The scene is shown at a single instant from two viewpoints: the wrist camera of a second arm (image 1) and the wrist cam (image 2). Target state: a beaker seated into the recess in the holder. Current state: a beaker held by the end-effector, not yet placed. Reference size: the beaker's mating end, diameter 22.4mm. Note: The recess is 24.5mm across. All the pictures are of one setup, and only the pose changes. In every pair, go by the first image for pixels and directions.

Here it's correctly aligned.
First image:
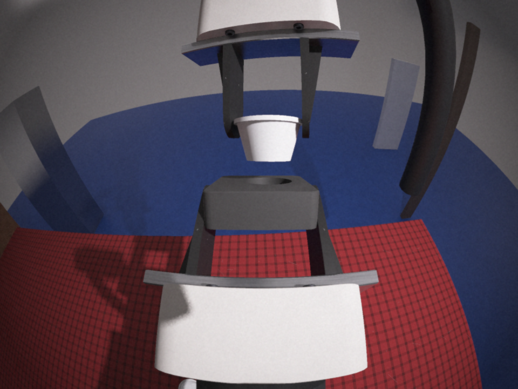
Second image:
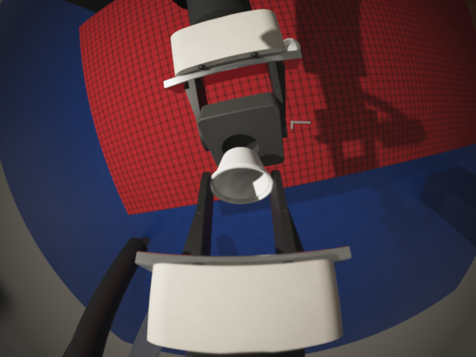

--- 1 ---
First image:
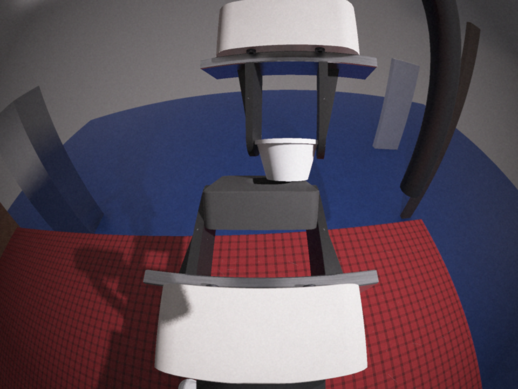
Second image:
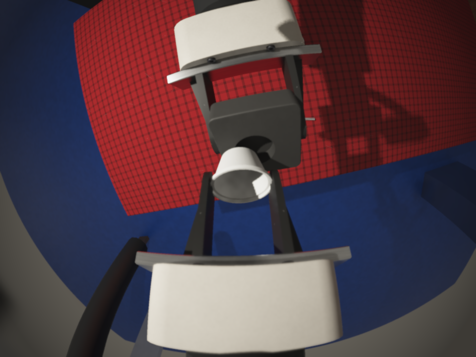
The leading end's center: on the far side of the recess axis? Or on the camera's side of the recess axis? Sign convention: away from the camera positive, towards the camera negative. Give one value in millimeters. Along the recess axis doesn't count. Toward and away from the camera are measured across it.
6

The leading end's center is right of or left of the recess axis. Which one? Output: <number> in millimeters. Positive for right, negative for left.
10

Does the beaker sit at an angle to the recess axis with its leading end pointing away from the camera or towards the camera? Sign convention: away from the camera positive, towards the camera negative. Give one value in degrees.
-1
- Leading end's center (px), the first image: (287, 178)

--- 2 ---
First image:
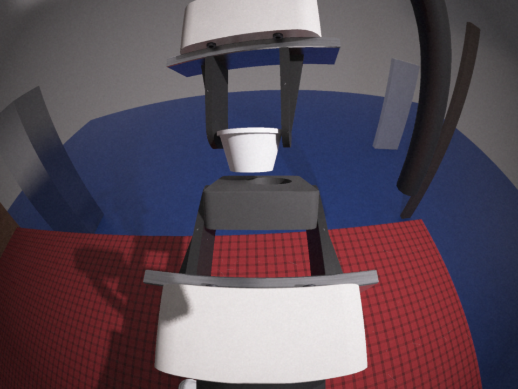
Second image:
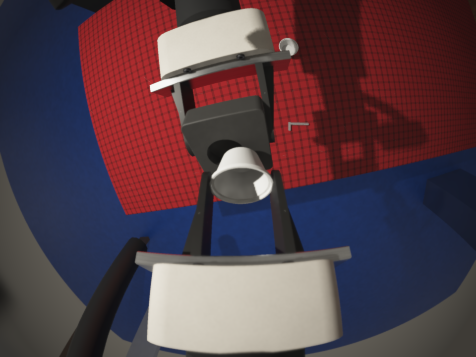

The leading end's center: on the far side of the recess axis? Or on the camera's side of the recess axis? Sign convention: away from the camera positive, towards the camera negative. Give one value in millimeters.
2

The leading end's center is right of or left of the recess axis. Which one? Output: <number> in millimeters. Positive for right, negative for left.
-9

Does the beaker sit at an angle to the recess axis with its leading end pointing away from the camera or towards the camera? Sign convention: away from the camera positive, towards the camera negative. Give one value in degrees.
0
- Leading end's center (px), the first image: (251, 170)

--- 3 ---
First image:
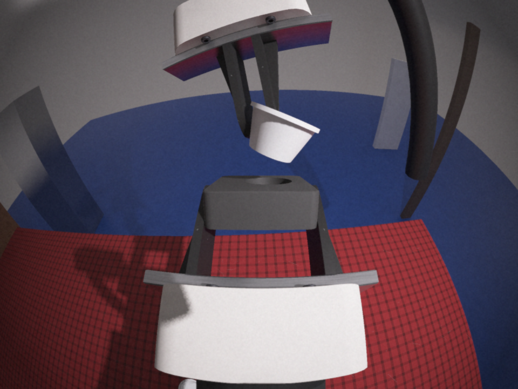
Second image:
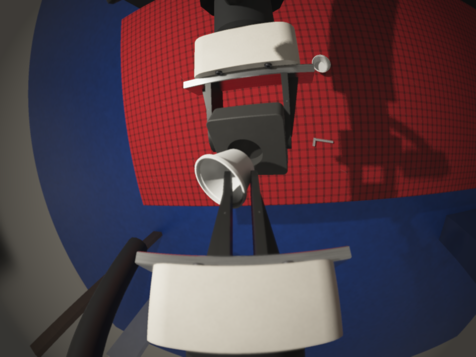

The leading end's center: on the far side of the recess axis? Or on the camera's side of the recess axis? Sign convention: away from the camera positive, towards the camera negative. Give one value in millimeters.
-3

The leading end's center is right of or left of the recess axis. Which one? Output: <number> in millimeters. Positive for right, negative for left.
1

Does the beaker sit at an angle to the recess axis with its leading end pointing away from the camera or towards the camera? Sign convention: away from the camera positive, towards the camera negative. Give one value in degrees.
11
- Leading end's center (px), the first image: (270, 152)
